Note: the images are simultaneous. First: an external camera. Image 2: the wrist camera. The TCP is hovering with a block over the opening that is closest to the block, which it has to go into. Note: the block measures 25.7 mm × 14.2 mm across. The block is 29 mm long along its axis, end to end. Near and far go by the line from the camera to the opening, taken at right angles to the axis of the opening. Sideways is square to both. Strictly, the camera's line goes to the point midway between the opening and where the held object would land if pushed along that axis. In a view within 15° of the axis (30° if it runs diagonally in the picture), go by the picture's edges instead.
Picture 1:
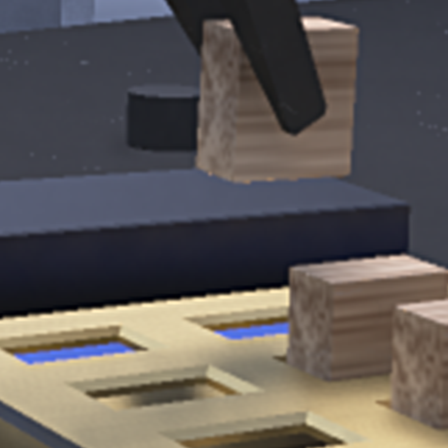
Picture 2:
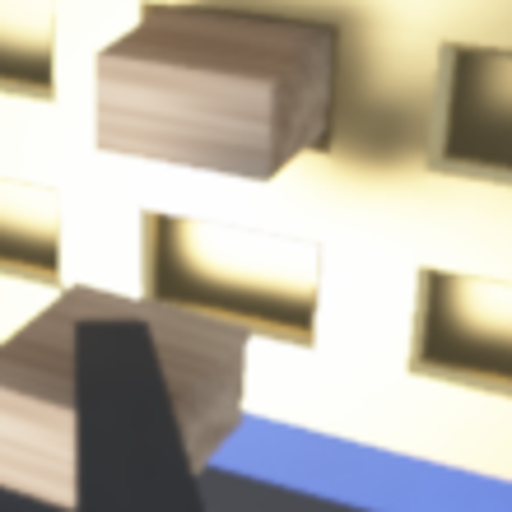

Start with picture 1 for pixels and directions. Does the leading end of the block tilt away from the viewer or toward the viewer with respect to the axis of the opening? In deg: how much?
1° away
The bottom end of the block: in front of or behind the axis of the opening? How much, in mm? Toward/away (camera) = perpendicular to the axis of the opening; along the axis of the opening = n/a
6.4 mm in front
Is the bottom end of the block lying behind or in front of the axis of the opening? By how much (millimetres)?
6.4 mm in front
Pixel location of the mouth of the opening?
x=271, y=321
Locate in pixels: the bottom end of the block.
x=272, y=171
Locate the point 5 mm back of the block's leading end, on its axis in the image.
x=274, y=146
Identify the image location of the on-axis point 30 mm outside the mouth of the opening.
x=276, y=170
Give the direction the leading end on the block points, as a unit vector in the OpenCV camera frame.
[-0.04, 0.99, 0.14]
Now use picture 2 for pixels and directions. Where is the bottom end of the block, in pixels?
x=159, y=349
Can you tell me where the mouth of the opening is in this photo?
x=226, y=278
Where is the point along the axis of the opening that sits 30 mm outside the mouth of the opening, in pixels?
x=135, y=371
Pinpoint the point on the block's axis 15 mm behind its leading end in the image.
x=105, y=401
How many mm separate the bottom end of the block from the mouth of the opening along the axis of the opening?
30.8 mm
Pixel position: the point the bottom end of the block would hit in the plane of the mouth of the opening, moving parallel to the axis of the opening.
x=253, y=254
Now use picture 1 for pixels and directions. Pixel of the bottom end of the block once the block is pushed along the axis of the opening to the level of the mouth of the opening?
x=267, y=329
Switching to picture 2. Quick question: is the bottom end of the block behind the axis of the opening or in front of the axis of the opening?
in front
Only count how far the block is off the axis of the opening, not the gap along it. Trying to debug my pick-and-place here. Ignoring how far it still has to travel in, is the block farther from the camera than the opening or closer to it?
Closer
